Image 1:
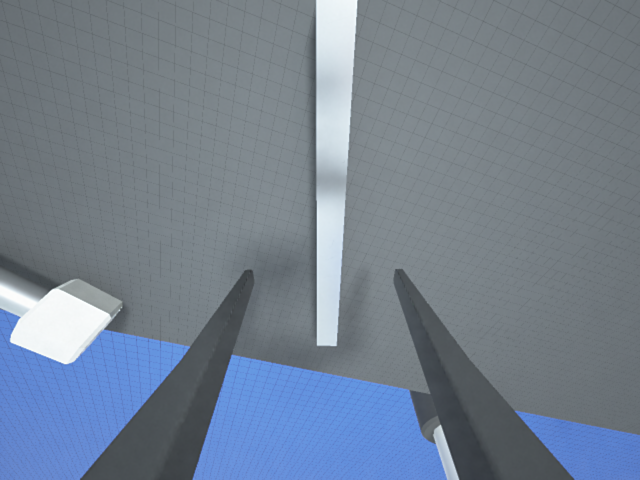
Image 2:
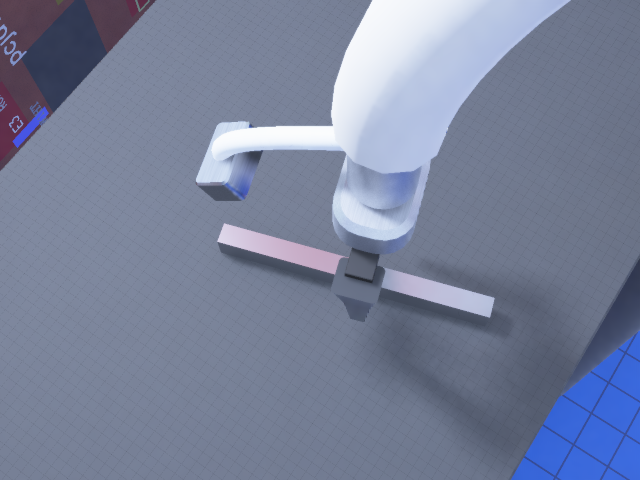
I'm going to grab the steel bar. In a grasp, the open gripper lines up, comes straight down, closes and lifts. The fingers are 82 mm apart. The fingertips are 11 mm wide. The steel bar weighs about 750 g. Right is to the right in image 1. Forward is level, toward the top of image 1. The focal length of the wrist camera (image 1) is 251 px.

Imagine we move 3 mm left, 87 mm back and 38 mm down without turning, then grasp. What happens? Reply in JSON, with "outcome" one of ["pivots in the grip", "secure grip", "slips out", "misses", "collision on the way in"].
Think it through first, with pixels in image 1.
Open fingertips: (273, 324) and (365, 324)
Their height above the table: 13 mm
Way in: clear.
The fingers overlap it by 12 mm from their tips.
Width at the pads: 16 mm
Once gripped, the pads press on it head-on.
Weight: about 750 g
Center of mass: (329, 222), 102 mm horizontally from the middle of where it's gripped
That's more twist than the pads can resist.
Answer: {"outcome": "pivots in the grip"}
